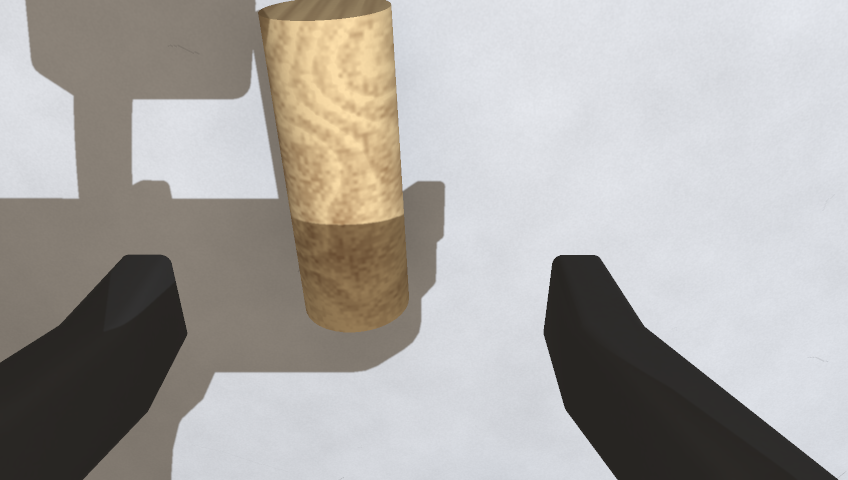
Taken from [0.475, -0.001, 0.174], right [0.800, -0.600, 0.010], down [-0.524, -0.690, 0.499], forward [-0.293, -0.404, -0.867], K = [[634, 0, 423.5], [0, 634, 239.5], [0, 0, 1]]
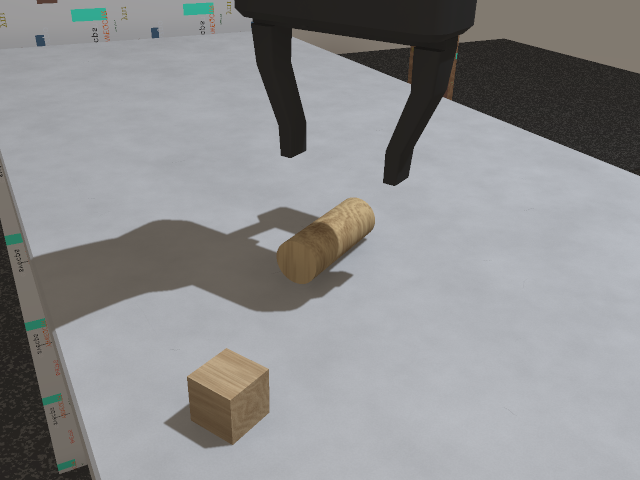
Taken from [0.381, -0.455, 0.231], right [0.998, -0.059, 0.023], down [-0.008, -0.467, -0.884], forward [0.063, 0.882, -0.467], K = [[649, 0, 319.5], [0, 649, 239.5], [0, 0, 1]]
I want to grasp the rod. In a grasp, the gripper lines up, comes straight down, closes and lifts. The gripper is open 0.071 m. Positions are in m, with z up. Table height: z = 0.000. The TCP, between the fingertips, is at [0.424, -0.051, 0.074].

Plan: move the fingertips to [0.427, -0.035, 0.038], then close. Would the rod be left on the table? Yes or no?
Yes

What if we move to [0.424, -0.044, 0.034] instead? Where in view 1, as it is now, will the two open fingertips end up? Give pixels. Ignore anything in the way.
[210, 183] and [502, 183]

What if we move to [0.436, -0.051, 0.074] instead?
[224, 266] and [602, 266]

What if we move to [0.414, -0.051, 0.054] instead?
[179, 268] and [496, 268]

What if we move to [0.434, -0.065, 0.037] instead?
[301, 227] and [587, 227]

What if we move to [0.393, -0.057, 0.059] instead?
[126, 342] and [435, 341]

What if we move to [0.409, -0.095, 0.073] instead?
[281, 454] and [591, 453]
